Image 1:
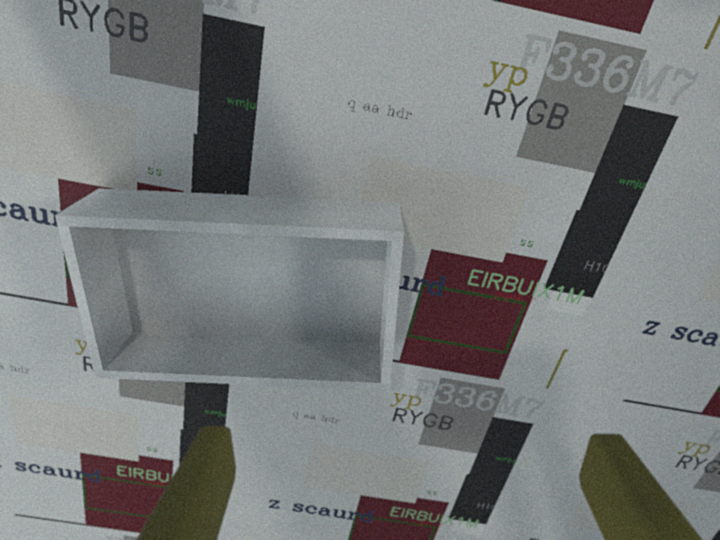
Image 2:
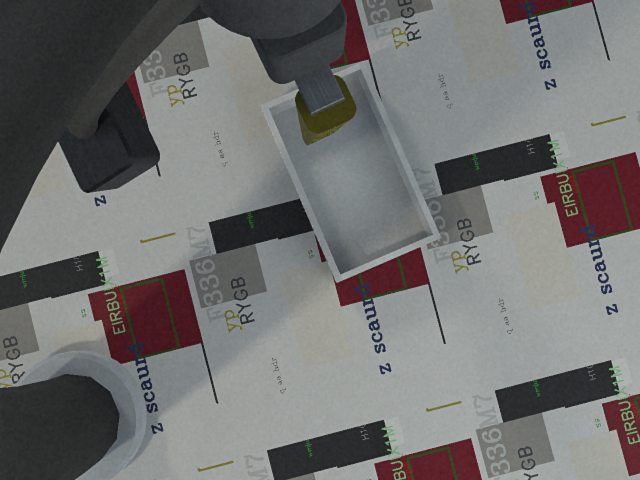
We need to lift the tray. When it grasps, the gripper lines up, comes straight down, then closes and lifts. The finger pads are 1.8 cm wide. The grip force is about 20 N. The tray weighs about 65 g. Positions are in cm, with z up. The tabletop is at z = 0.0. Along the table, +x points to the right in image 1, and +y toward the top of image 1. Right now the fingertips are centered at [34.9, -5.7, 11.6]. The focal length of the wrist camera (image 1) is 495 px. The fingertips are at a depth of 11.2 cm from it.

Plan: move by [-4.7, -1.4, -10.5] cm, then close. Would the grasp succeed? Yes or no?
No

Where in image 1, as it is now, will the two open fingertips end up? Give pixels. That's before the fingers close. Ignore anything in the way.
[188, 284] and [371, 287]

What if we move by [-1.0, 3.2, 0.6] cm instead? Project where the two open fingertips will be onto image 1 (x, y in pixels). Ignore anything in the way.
[154, 347] and [580, 355]

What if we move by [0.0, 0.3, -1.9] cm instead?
[250, 385] and [558, 391]

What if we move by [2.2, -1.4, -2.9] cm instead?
[340, 409] and [613, 414]

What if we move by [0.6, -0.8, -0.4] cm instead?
[265, 461] and [595, 468]

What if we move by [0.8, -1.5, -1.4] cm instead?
[282, 450] and [581, 456]

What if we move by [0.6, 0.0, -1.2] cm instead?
[267, 414] and [589, 419]

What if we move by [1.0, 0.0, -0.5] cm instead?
[282, 432] and [619, 439]
